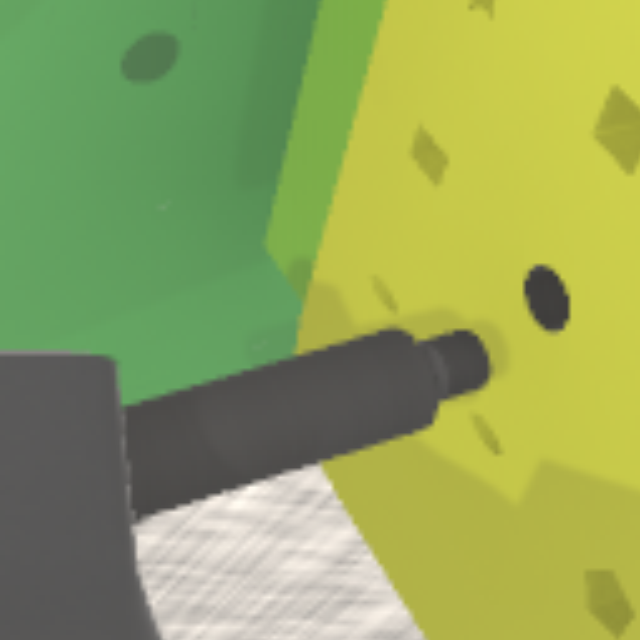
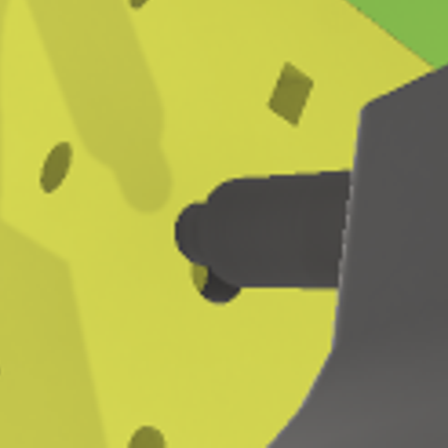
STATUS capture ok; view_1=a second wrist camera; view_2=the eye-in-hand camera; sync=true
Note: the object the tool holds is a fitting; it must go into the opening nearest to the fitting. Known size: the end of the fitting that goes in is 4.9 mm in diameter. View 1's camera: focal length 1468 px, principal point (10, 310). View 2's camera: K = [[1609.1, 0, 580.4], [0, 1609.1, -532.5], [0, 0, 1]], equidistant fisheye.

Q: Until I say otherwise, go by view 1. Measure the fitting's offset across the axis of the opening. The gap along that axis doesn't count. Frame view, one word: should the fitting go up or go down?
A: up
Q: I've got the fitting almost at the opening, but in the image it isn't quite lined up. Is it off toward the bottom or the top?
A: bottom
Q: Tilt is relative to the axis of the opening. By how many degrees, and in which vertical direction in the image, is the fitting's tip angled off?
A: 1.5° up
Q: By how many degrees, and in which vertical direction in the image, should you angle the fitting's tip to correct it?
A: 1.5° down
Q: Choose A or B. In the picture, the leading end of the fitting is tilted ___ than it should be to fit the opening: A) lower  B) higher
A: B
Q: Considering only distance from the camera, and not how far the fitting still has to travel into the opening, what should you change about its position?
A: Move it closer to the camera
